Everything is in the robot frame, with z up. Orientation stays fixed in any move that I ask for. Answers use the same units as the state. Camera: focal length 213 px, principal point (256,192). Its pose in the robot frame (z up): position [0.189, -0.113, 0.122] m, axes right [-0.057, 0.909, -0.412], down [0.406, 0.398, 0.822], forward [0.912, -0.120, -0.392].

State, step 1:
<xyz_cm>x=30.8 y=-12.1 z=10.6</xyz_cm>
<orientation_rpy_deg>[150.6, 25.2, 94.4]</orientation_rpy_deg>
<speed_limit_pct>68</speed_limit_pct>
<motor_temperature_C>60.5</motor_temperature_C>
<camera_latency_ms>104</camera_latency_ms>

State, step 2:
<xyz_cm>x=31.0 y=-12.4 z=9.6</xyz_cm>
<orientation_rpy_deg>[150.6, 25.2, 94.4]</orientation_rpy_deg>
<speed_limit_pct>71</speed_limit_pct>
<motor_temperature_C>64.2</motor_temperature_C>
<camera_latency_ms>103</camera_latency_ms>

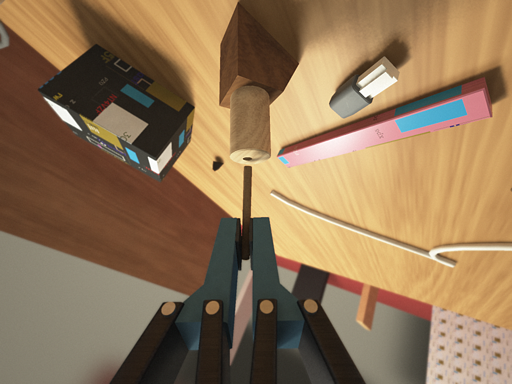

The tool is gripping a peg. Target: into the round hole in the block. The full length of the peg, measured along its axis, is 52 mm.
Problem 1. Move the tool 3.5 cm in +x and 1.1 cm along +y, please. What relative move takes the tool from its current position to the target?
x=3.5 y=1.1 z=0.0
